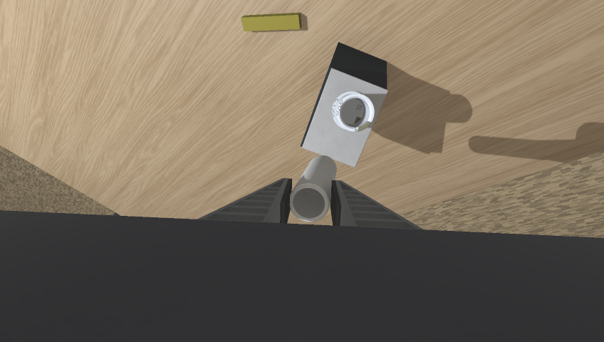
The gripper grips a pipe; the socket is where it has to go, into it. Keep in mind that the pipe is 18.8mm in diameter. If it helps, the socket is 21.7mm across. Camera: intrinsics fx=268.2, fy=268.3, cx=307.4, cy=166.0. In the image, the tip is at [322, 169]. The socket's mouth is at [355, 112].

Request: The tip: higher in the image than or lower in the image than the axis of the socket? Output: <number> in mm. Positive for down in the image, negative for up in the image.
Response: 34.8
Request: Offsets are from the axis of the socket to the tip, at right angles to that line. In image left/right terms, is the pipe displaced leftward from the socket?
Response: Yes
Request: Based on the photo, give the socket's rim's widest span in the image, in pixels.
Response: 30 px
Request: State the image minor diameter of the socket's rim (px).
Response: 29 px
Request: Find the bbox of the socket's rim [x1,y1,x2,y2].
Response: [341, 97, 370, 127]
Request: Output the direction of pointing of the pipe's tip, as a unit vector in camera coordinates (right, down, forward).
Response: [0.16, -0.25, 0.95]
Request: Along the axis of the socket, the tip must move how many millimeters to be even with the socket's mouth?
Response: Hard to tell when looking along the axis: about 26 to 48 mm. A look from the side would settle it.
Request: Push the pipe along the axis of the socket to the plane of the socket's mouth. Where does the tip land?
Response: [321, 158]
